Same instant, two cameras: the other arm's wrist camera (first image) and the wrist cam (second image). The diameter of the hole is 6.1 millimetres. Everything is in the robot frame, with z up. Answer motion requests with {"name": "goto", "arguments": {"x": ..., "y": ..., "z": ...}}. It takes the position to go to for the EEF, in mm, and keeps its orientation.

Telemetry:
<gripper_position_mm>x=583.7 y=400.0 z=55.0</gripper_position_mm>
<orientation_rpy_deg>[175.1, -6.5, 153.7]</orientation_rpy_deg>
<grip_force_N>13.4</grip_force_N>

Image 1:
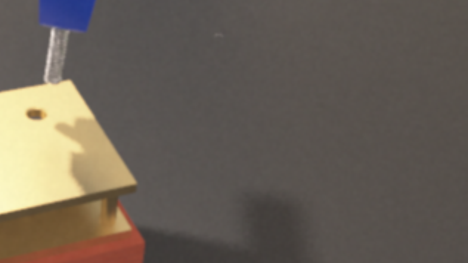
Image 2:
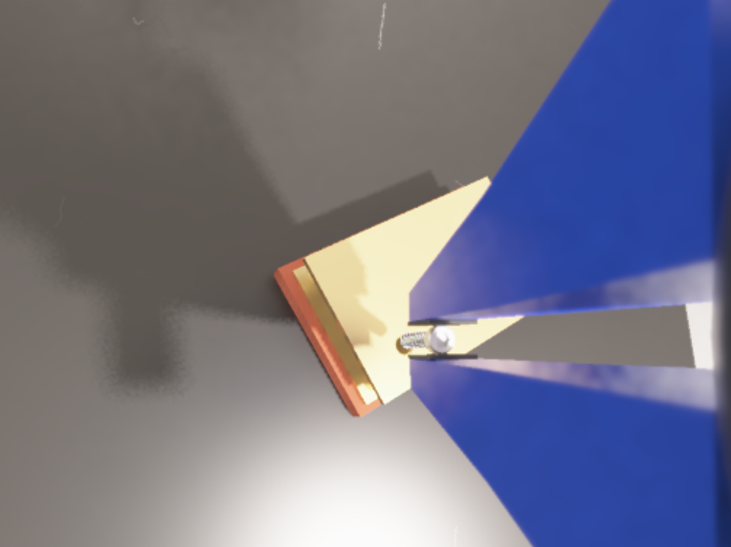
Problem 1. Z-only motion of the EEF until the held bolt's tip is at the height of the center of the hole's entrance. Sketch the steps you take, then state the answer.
Now at x=583.7 y=400.0 z=55.0
Move by x=0.0 y=0.0 z=-12.7
x: 583.7 + 0.0 = 583.7
y: 400.0 + 0.0 = 400.0
z: 55.0 - 12.7 = 42.3
Final answer: {"name": "goto", "arguments": {"x": 583.7, "y": 400.0, "z": 42.3}}
